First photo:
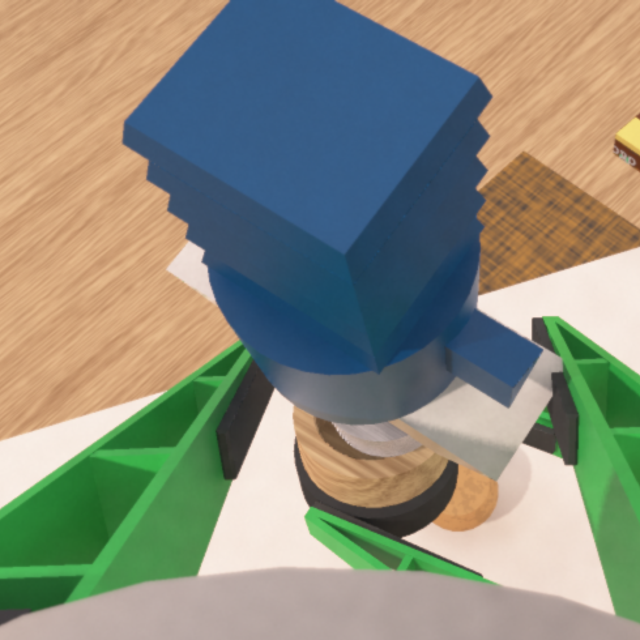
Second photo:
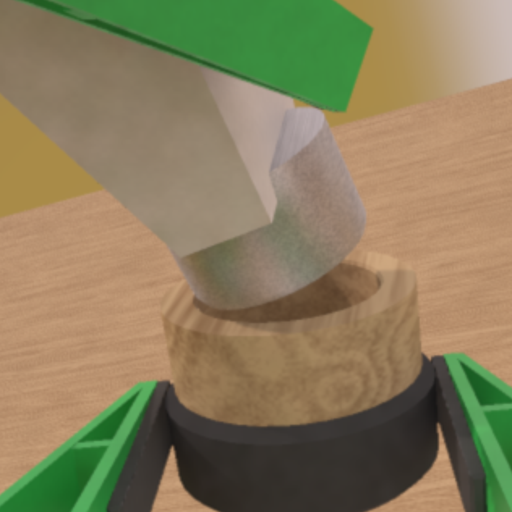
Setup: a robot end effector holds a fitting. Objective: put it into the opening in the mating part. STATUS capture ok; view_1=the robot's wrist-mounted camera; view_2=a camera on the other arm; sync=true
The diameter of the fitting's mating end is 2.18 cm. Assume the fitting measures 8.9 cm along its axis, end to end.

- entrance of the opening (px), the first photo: (373, 409)
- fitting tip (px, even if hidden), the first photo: (387, 401)
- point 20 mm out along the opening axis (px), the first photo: (366, 342)
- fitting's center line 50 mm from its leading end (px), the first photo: (355, 290)
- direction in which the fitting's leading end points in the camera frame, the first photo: [0.05, 0.30, 0.95]
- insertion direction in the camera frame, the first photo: [0.01, 0.59, 0.81]
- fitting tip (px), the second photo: (282, 256)
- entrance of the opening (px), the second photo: (288, 287)
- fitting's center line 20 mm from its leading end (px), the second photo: (201, 96)
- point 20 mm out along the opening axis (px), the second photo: (267, 117)
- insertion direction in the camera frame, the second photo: [0.10, 0.89, 0.44]
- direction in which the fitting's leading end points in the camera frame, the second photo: [0.39, 0.76, 0.52]
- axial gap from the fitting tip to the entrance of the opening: 5 mm
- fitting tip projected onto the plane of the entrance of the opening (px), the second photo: (287, 297)
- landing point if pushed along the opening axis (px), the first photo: (388, 416)

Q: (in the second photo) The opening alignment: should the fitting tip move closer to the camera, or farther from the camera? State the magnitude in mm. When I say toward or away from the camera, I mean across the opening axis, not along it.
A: farther, 3 mm

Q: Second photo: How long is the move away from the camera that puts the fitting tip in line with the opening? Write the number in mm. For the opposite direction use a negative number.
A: 3

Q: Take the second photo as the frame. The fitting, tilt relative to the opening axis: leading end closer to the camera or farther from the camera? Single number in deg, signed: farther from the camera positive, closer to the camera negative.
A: 6.4

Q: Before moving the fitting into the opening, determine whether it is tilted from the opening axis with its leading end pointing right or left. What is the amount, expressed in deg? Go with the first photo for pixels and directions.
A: right, 3.7°

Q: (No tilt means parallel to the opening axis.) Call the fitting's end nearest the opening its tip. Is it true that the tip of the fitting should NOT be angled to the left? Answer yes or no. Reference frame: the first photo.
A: no
